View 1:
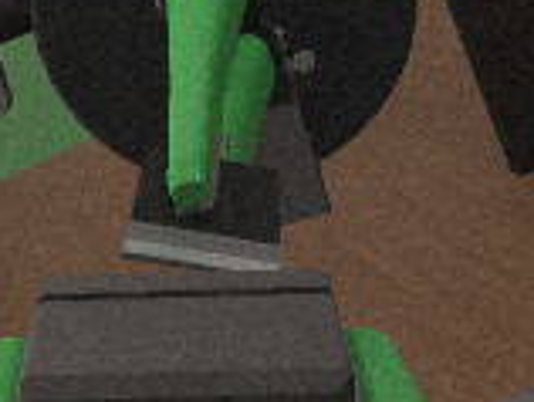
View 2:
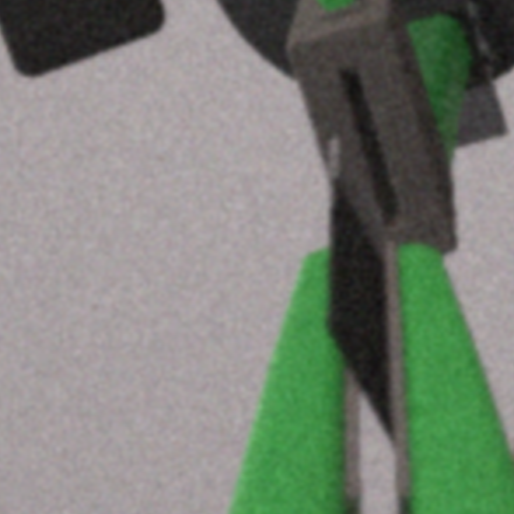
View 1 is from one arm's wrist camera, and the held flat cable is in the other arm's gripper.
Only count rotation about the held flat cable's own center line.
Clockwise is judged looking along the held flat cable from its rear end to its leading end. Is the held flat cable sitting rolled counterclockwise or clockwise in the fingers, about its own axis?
Counterclockwise
